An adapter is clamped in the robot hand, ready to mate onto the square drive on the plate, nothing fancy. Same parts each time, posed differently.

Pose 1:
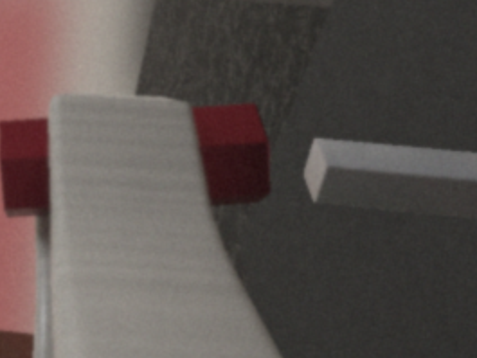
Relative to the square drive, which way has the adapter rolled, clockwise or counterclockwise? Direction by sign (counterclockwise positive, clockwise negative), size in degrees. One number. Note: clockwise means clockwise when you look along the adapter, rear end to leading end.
-11
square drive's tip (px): (314, 170)

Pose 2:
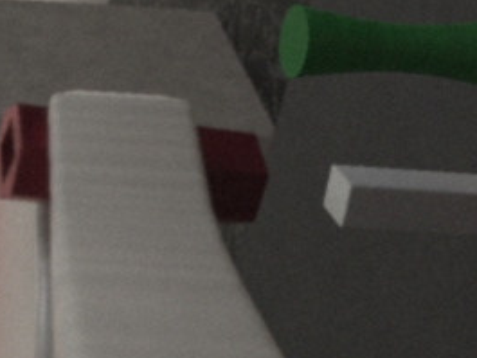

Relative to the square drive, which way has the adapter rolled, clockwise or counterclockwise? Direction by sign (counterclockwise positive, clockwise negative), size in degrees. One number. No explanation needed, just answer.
-28
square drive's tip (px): (336, 195)

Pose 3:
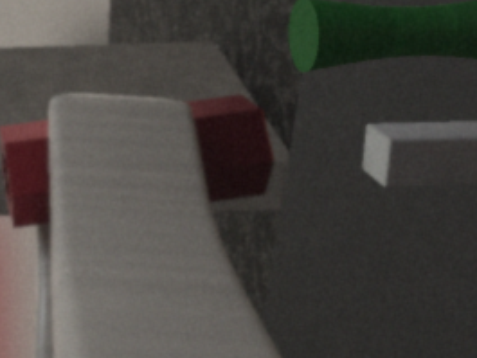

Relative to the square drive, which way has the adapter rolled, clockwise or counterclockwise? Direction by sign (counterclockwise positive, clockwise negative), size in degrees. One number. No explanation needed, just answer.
1
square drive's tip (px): (376, 154)

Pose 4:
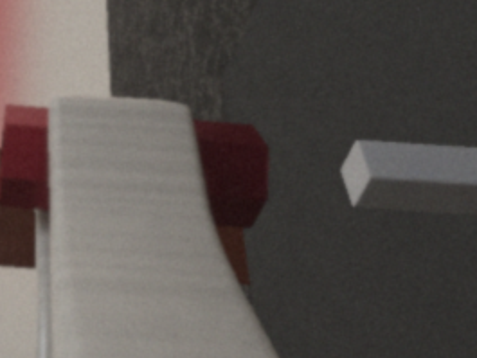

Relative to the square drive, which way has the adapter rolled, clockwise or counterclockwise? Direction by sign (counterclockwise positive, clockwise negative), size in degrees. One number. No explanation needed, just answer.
25
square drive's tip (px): (355, 173)

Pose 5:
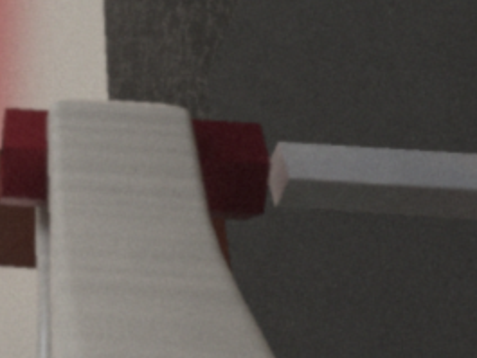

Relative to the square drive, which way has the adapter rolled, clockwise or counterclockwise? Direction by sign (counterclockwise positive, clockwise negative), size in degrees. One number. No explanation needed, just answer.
0
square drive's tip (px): (277, 174)

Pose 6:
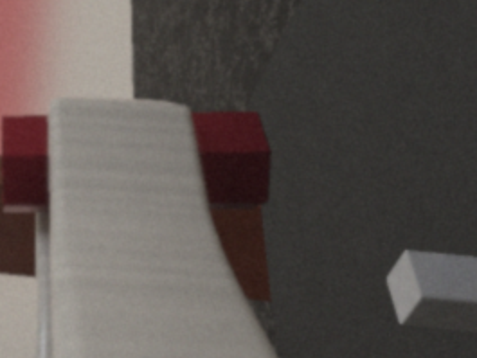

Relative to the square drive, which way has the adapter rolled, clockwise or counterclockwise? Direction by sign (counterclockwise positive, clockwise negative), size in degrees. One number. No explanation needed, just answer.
0
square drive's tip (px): (403, 287)

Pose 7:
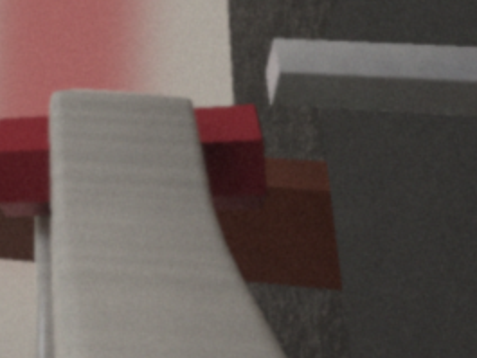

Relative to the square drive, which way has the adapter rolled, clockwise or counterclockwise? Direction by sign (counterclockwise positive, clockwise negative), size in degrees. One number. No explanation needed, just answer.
8
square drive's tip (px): (272, 71)

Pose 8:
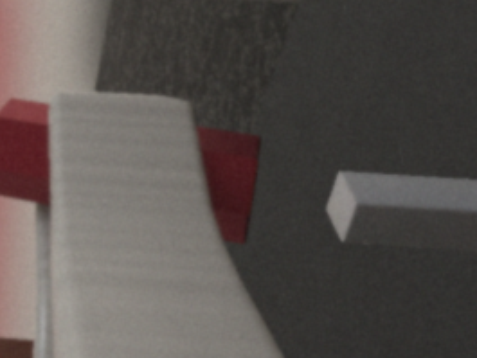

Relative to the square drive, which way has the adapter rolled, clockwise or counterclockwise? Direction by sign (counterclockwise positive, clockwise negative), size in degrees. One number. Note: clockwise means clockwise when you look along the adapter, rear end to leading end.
10
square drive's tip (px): (341, 206)
